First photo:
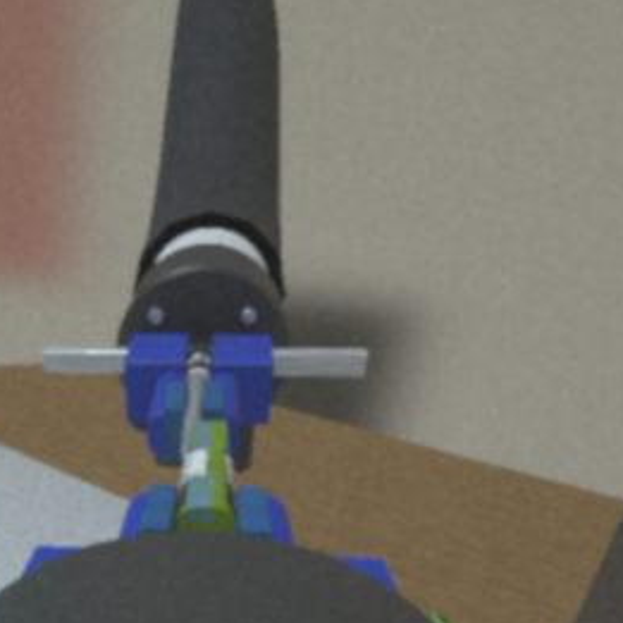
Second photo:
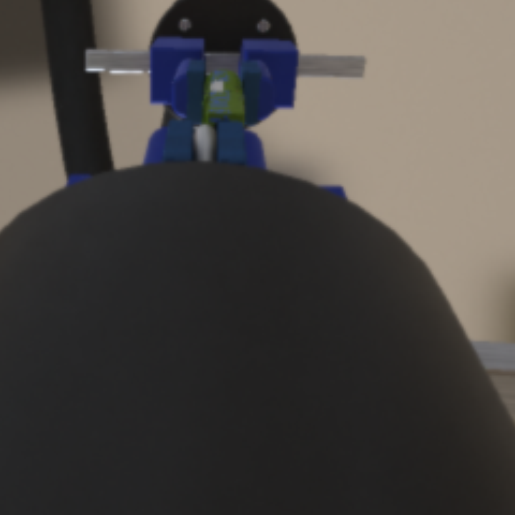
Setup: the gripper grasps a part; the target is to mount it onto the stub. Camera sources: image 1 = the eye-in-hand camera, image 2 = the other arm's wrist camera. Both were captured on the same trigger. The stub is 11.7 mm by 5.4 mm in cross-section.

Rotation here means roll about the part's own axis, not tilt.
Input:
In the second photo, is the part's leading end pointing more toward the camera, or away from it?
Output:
toward

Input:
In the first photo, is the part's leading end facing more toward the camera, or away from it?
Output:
away

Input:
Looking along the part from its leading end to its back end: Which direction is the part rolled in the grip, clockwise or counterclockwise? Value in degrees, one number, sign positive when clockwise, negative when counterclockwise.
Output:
0.0
